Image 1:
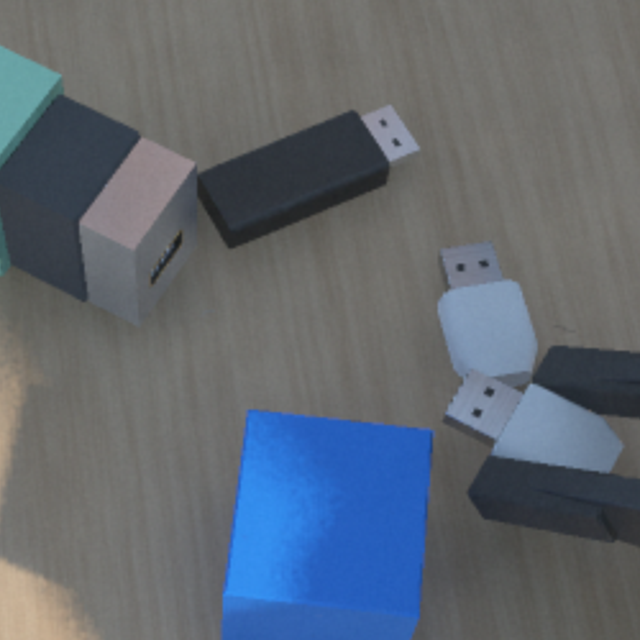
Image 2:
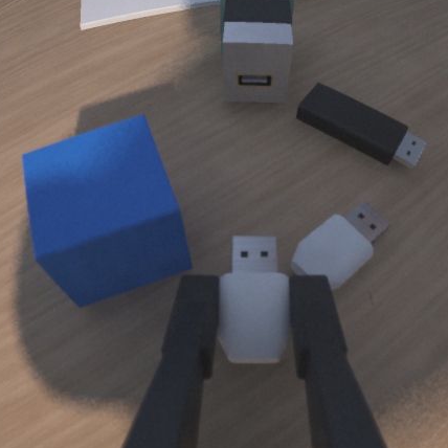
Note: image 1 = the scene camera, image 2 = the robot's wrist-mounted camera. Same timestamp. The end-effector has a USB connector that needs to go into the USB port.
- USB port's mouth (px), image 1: x=166, y=258
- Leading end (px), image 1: x=456, y=394
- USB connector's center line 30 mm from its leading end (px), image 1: x=590, y=462
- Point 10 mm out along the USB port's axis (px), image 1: x=206, y=278
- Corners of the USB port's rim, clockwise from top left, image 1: x=181, y=230, x=181, y=243, x=151, y=286, x=150, y=272
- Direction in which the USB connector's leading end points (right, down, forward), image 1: [-0.86, -0.47, 0.20]
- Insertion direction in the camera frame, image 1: [-0.86, -0.47, 0.21]
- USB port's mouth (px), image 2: x=254, y=80
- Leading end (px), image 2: x=254, y=239
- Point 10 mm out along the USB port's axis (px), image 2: x=254, y=98
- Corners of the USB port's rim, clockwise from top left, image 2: x=238, y=75, x=271, y=76, x=270, y=85, x=237, y=85
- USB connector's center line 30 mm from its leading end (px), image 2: x=254, y=345
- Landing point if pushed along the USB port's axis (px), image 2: x=254, y=73
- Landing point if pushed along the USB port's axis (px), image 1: x=165, y=249

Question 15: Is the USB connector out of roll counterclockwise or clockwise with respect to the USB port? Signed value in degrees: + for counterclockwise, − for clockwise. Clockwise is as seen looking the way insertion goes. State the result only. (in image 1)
2

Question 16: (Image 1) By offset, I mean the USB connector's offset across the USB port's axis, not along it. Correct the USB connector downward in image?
Yes

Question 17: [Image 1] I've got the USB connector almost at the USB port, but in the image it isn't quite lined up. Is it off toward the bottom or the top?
top

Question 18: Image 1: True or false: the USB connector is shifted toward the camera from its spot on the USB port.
True

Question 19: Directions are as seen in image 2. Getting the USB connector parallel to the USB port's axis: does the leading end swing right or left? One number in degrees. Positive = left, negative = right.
0
